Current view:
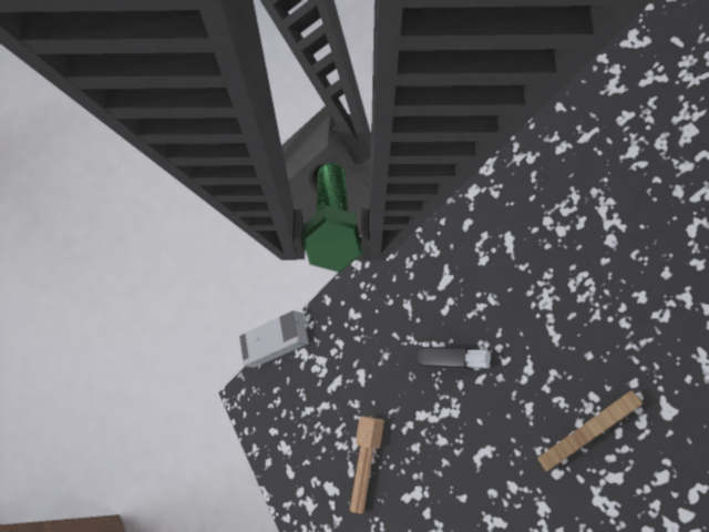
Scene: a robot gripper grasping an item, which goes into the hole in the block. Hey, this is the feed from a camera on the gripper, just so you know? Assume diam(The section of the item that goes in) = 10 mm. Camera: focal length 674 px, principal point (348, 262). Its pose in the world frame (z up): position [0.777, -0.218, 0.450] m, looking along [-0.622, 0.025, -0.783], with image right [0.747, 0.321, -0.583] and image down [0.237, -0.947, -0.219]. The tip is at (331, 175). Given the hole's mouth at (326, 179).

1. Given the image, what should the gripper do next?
Swing the item's rear end 2° to the left, pivoting on its tip. Shift the item 1.8 mm to the left and 3.2 mm further from the camera. Then slide it straight in.
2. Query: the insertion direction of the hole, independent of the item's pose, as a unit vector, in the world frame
[-0.65, 0.48, -0.59]
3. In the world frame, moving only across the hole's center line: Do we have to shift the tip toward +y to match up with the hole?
No
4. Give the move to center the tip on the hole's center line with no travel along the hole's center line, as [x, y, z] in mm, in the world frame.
[-1.9, -3.1, -0.4]
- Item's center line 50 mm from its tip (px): (332, 235)
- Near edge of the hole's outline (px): (327, 165)
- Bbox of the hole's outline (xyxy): [312, 165, 340, 192]
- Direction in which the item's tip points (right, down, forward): [-0.03, -0.46, 0.89]
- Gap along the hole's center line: 3.9 mm
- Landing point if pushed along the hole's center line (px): (332, 171)
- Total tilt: 3°
